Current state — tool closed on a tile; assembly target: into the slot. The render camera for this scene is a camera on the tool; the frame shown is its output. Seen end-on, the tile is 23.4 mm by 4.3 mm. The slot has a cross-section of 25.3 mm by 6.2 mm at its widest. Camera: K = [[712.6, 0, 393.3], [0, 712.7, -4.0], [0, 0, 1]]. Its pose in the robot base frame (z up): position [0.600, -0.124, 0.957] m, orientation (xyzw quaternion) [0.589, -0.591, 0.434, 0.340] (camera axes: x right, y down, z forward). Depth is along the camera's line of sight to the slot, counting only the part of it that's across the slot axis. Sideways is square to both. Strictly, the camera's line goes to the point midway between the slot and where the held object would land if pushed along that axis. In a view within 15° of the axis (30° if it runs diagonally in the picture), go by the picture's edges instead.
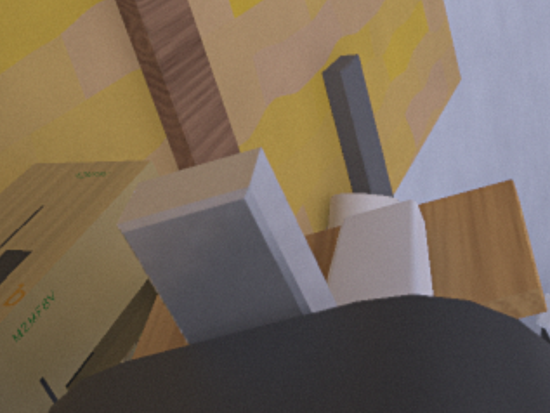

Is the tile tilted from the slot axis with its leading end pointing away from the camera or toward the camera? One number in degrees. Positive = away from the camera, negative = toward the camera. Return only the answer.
-9

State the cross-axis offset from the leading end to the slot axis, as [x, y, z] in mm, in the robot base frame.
[0.0, -2.3, 0.0]

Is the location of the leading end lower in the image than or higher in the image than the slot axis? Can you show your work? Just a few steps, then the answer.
Leading end at [149, 338], slot at [127, 330]
Gap along the axis ≈ 6.6 mm
Pushed straight in, it lands at [117, 335]
Its miss has a component of 6.3 px down in the image
Scale that way ≈ 6.91 px/mm
Offset = 6.3 / 6.91 = 0.9 mm
Answer: Lower

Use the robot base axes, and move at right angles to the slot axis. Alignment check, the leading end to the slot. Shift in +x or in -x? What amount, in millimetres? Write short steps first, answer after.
Move down in the image ≈ -0.9 mm, along [-0.92, 0.38, 0.00]
Move away from the camera ≈ 2.1 mm, along [-0.38, -0.92, 0.00]
x: -0.9 × -0.92 + 2.1 × -0.38 = 0.0 mm
Answer: 0.0 mm

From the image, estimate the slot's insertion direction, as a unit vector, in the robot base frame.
[0.00, 0.00, -1.00]

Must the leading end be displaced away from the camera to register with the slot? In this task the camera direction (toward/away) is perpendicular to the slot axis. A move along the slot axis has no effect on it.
Yes

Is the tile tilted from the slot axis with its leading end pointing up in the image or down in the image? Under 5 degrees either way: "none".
Down

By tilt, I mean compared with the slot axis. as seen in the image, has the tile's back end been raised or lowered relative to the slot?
it's been raised.

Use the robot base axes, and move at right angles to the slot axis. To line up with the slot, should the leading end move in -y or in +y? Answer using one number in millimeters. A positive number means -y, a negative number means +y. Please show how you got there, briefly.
Move down in the image ≈ -0.9 mm, along [-0.92, 0.38, 0.00]
Move away from the camera ≈ 2.1 mm, along [-0.38, -0.92, 0.00]
y: -0.9 × 0.38 + 2.1 × -0.92 = -2.3 mm
Answer: 2.3
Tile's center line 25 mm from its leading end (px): [296, 299]
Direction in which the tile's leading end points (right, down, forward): [-0.95, 0.30, 0.12]
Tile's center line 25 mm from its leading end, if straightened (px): [283, 351]
